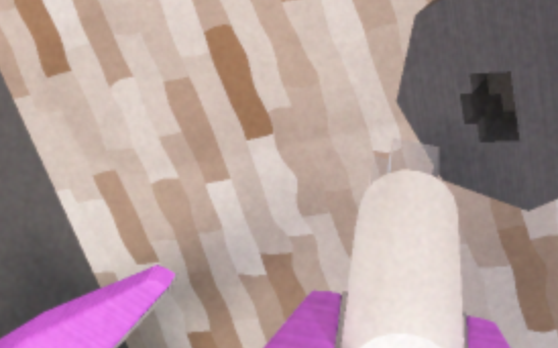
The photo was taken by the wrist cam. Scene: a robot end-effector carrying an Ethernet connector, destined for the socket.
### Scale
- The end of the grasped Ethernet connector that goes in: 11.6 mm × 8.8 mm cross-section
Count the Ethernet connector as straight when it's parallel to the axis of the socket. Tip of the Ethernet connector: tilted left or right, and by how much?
Left by 19°
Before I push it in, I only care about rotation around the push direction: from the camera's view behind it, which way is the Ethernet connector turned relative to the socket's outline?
Clockwise
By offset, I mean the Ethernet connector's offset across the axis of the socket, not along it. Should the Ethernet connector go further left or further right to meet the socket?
right
